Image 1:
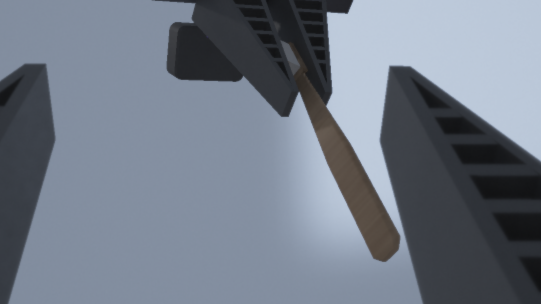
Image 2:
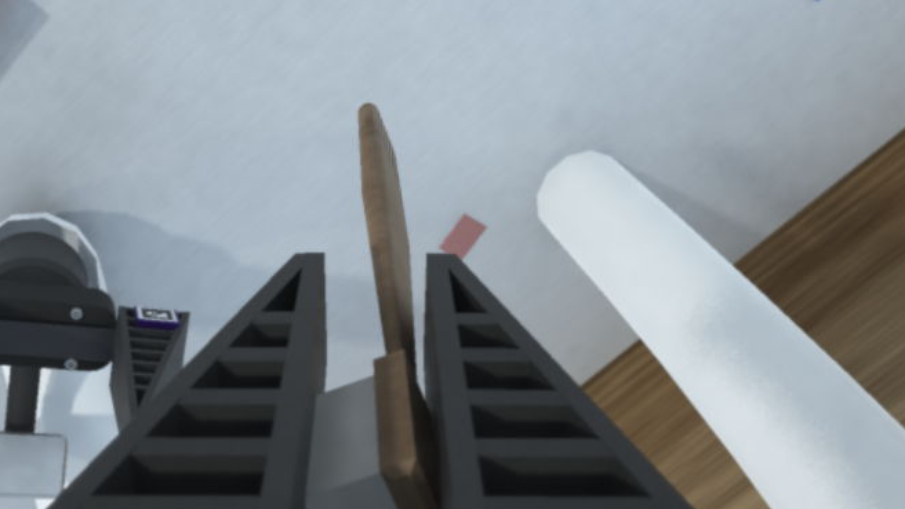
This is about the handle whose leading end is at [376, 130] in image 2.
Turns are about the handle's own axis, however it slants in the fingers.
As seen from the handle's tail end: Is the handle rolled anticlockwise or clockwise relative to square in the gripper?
Anticlockwise

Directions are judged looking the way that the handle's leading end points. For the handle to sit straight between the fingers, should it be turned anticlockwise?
No
